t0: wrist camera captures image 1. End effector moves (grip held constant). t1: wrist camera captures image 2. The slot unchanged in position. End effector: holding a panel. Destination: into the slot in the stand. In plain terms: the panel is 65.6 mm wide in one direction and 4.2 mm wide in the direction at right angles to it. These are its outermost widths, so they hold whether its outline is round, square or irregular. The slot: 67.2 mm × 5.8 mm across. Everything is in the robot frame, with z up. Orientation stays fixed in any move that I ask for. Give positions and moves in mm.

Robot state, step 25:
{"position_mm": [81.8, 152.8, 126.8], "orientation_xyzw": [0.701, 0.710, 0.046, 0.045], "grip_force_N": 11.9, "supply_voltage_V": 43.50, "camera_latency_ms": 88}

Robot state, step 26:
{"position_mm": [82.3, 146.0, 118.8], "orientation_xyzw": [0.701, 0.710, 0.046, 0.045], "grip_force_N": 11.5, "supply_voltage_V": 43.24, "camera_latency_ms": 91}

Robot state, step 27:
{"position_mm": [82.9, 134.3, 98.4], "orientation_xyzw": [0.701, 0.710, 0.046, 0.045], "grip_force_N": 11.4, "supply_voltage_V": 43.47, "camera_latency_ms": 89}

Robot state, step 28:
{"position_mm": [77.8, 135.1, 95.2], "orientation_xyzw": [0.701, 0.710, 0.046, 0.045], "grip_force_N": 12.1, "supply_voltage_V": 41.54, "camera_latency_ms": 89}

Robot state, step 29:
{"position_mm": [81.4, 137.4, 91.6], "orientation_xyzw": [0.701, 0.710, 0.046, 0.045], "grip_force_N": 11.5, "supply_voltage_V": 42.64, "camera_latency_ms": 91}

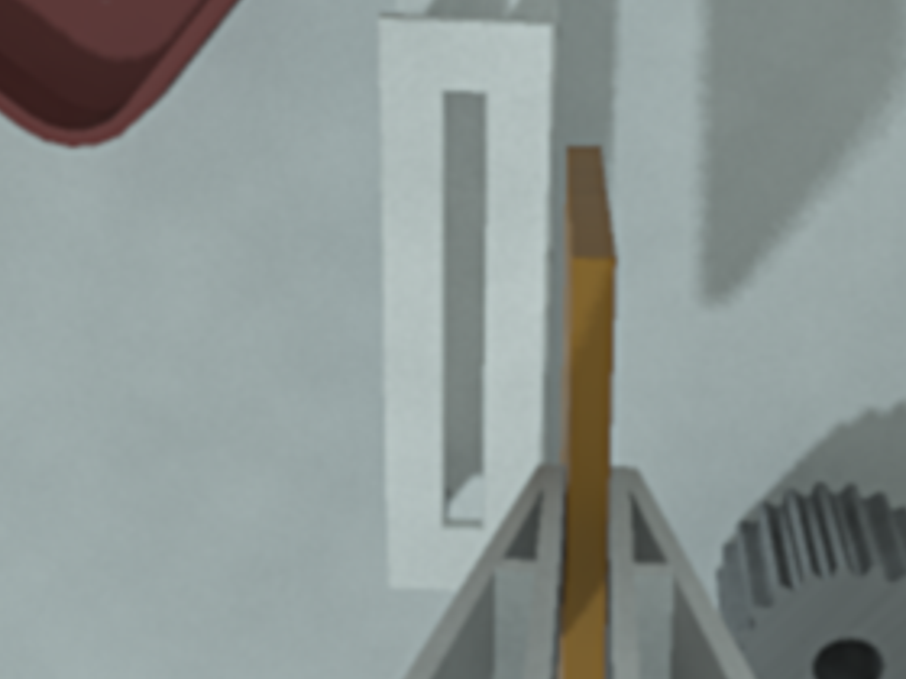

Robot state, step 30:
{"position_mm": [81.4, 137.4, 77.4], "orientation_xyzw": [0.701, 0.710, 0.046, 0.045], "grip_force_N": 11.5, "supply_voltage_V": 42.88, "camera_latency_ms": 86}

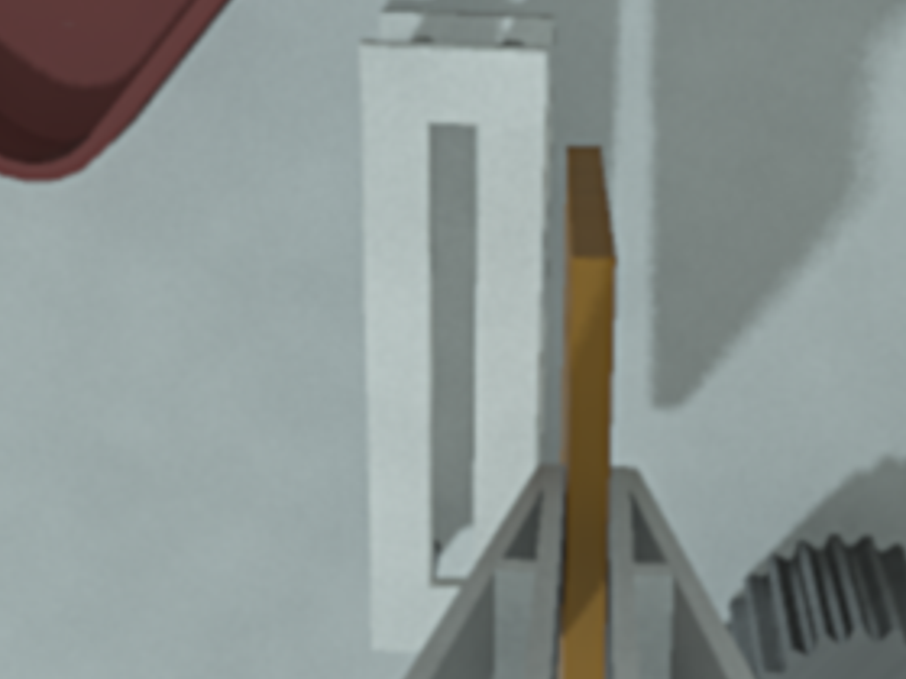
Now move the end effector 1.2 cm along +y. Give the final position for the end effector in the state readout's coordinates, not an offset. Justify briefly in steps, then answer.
Now at [81.4, 137.4, 77.4]
Move by [0.0, 12.0, 0.0]
x: 81.4 + 0.0 = 81.4
y: 137.4 + 12.0 = 149.4
z: 77.4 + 0.0 = 77.4
Final answer: [81.4, 149.4, 77.4]
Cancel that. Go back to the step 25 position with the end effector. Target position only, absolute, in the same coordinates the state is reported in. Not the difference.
[81.8, 152.8, 126.8]
